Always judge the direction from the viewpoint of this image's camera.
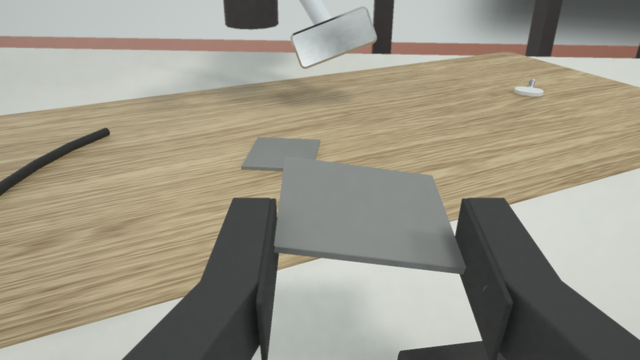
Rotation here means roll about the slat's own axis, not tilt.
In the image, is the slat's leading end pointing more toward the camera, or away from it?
Away

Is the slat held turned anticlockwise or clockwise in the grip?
Clockwise
